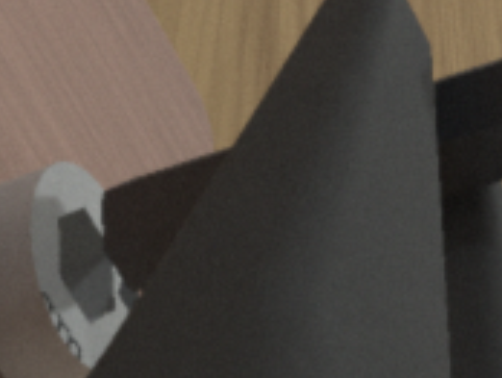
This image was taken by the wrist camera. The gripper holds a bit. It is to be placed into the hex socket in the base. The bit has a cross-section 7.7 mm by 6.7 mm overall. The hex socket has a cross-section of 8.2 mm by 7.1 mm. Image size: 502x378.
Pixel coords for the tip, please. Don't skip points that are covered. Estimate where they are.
[125, 236]

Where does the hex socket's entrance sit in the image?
[87, 264]

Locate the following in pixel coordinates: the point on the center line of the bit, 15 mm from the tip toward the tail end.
[324, 173]

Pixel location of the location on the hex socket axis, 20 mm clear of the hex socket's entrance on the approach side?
[355, 169]

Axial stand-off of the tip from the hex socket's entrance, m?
0.0036 m

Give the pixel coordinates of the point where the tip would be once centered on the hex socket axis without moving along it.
[133, 247]

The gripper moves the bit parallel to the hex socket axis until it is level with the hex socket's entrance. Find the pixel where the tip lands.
[79, 253]

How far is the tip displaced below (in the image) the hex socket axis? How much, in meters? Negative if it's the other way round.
-0.0008

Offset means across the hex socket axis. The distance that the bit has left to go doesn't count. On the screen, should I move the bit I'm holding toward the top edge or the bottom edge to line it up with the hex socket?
bottom

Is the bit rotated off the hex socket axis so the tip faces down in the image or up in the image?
Up

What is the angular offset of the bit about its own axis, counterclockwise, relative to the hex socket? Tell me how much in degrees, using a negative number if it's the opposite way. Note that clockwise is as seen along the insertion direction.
1

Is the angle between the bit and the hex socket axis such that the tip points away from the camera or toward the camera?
Away

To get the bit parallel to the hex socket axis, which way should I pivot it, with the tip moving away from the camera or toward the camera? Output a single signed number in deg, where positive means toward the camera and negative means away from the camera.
4

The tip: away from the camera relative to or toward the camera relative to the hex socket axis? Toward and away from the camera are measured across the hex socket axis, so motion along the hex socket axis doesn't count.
Toward

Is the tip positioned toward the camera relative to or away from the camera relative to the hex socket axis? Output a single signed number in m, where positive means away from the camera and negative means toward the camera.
-0.0006
